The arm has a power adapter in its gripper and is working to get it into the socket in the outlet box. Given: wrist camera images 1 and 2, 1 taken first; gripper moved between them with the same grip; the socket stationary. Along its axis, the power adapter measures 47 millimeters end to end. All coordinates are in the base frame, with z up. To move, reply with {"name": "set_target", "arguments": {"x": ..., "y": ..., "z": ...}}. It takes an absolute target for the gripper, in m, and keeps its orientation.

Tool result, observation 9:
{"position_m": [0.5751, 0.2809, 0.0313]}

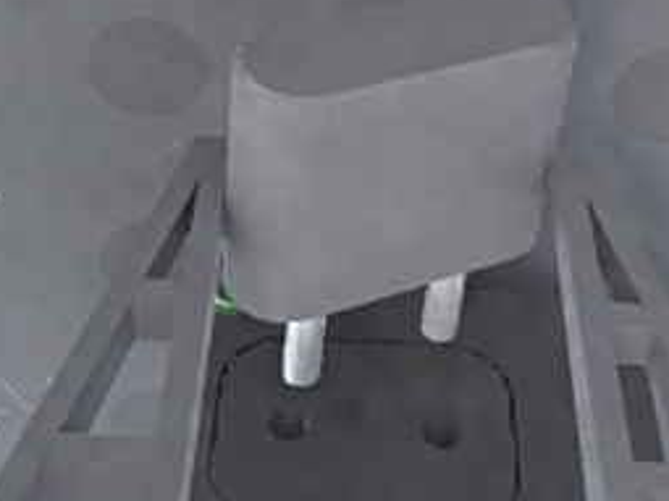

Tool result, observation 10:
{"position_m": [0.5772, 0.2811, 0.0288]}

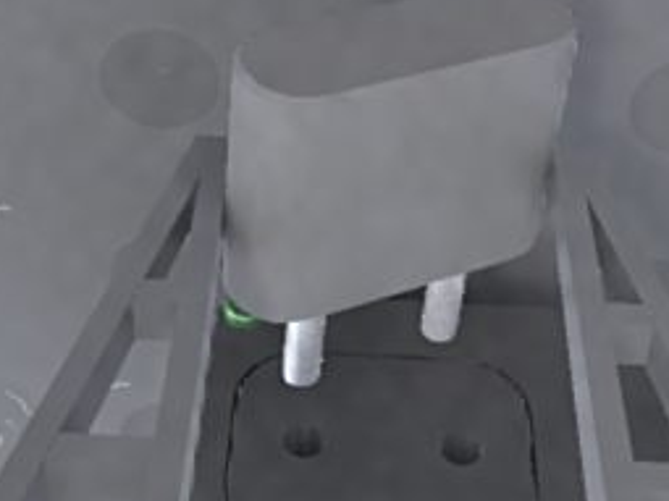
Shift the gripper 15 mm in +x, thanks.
{"name": "set_target", "arguments": {"x": 0.5922, "y": 0.2811, "z": 0.0288}}
